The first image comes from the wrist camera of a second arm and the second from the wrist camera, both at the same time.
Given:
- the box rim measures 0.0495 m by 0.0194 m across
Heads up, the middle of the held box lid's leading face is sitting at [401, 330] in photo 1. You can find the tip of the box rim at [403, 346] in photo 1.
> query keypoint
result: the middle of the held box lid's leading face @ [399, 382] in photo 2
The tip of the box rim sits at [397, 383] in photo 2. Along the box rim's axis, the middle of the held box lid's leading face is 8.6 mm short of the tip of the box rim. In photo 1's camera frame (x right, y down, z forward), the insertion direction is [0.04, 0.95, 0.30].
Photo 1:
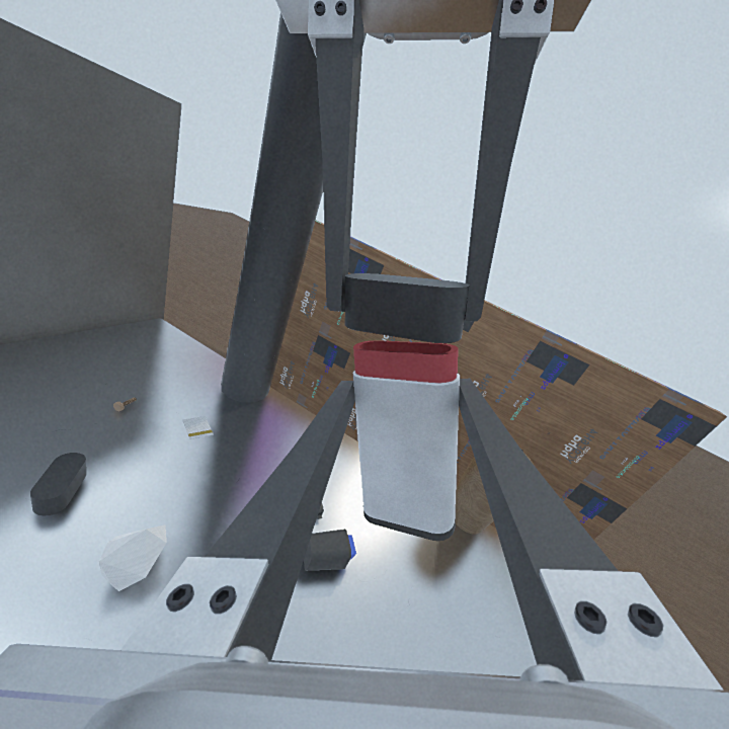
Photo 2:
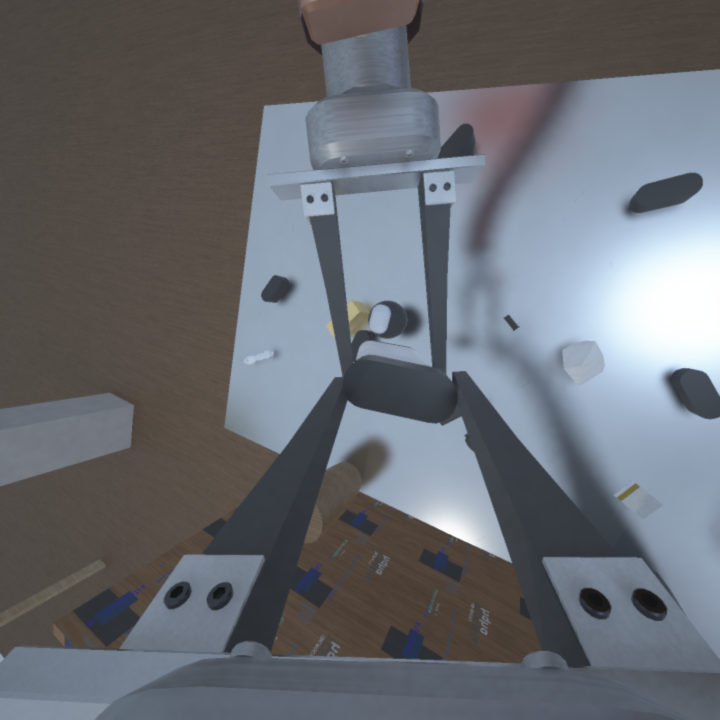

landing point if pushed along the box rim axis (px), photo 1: [401, 348]
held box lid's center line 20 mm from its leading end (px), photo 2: [399, 390]
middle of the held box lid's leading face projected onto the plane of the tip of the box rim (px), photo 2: [398, 378]
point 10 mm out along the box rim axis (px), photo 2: [398, 388]
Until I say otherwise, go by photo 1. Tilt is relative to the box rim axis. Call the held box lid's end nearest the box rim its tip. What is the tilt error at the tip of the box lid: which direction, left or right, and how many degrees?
Left, 5°
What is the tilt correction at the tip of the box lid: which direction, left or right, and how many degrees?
Right, 5°
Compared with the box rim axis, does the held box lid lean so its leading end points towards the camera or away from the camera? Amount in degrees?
away, 4°
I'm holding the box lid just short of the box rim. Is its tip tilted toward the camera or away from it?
Away from the camera.
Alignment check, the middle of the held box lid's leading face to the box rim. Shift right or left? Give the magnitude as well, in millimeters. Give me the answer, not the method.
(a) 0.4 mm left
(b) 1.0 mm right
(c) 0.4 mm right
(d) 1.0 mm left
b
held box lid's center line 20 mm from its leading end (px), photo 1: [404, 285]
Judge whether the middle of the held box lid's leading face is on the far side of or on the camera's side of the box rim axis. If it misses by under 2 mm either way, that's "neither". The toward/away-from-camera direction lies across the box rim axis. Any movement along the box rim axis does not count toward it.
camera's side
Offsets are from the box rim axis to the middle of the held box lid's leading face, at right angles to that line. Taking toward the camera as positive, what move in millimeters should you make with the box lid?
-2.7 mm
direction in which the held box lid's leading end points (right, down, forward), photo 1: [-0.05, 0.93, 0.36]
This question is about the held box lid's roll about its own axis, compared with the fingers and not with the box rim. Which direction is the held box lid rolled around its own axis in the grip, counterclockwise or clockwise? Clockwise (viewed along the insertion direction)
clockwise
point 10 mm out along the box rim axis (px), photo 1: [403, 325]
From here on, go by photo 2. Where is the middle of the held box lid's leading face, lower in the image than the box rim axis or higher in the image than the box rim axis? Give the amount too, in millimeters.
higher, 2.8 mm
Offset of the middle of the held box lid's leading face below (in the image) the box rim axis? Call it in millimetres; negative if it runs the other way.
-2.8
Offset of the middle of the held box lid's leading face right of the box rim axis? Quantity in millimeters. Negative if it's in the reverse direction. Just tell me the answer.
0.7
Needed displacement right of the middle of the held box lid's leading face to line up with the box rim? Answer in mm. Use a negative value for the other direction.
-0.7
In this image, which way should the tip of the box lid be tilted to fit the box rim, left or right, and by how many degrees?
Left, 6 degrees
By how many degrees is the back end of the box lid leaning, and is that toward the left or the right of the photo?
6°, toward the left.
